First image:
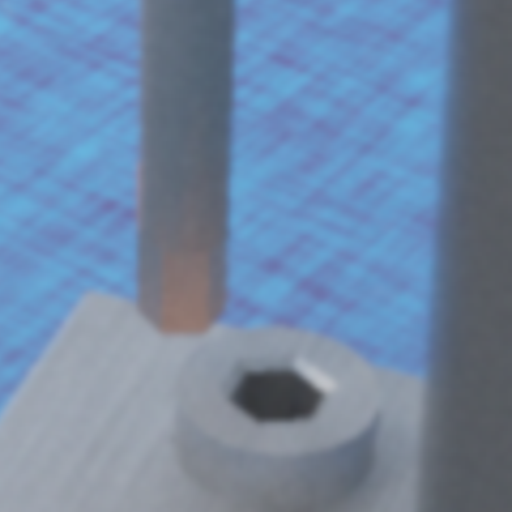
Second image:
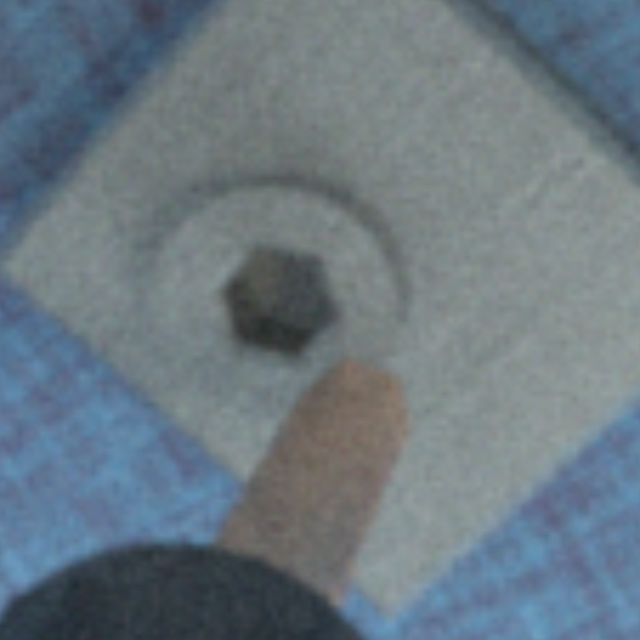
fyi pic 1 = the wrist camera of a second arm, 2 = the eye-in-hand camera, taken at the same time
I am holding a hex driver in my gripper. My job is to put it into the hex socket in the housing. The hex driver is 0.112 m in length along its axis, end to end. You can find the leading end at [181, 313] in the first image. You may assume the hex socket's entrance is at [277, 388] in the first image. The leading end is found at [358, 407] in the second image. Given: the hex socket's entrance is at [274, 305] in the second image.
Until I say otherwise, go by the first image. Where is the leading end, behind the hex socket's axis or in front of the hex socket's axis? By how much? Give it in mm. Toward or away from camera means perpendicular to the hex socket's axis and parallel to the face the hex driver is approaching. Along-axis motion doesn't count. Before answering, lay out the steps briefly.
The first image: leading end at [181, 313], hex socket at [277, 388]
The second image: leading end at [358, 407], hex socket at [274, 305]
Let g be the gap along the axis, d the offset away from the first image's camera, and s the offset to the right in the first image
s ≈ -9.3 mm
In the first image it looks 6.2 mm out along the axis: 0.79 g + 0.62 d + 0.01 s = 6.2
In the second image it looks 1.7 mm out along the axis: 0.3 g + 0.92 d + 0.27 s = 1.7
Solving: g = 5.9 mm, d = 2.7 mm
Final answer: 2.7 mm behind
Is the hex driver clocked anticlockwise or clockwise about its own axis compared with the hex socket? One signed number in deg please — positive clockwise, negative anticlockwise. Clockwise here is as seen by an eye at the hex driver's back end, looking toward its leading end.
6
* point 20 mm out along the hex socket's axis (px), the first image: [291, 212]
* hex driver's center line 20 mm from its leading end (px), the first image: [185, 135]
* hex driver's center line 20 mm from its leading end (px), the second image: [318, 487]
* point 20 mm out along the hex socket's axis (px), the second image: [217, 370]
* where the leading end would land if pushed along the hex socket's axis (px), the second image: [370, 386]
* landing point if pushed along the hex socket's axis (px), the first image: [178, 365]
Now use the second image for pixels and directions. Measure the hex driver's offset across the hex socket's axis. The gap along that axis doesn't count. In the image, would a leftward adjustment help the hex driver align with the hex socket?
Yes
